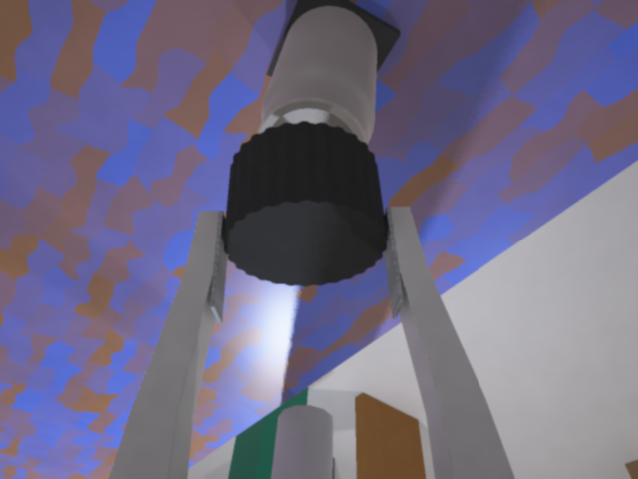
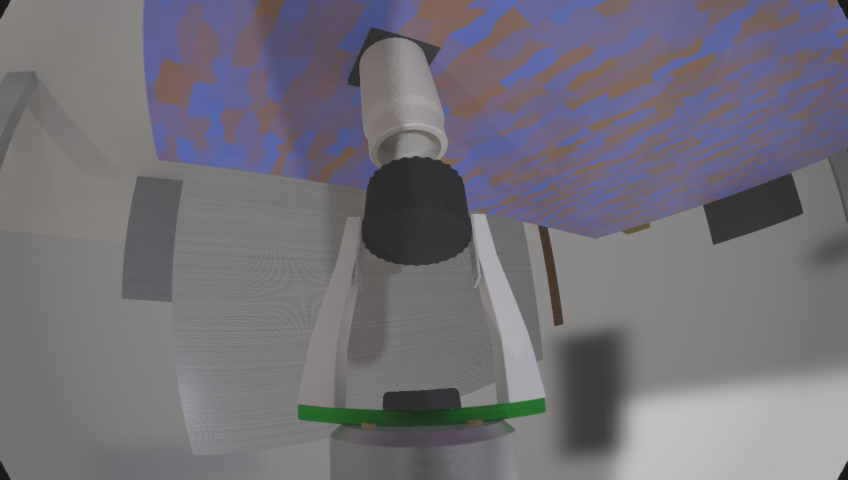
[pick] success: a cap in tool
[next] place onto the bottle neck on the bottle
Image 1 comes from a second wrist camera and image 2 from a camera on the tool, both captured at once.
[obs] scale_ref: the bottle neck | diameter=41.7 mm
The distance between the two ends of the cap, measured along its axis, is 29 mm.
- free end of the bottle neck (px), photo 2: (409, 151)
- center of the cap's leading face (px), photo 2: (415, 192)
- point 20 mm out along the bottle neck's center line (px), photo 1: (305, 183)
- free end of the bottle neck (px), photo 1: (311, 149)
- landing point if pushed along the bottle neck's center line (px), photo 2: (409, 157)

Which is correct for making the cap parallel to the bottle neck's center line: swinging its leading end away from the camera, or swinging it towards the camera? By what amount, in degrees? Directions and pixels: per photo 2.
towards, 11.6°

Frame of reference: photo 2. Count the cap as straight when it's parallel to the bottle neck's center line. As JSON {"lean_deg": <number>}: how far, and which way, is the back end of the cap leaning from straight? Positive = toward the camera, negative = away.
{"lean_deg": 11.6}
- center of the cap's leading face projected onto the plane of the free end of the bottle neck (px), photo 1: (312, 138)
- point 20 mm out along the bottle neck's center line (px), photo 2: (415, 183)
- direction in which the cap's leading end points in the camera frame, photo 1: [-0.03, -0.85, 0.53]
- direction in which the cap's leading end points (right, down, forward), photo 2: [-0.03, -0.85, 0.53]
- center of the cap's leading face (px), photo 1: (304, 176)

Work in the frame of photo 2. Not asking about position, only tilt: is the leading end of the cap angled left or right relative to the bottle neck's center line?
right

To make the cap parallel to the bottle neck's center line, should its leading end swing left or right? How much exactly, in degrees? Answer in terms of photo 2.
left, 7.0°
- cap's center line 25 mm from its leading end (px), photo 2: (416, 234)
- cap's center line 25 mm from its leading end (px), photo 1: (305, 239)
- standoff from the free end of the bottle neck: 22 mm

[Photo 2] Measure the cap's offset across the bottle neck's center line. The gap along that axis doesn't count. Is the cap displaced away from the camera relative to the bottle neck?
Yes
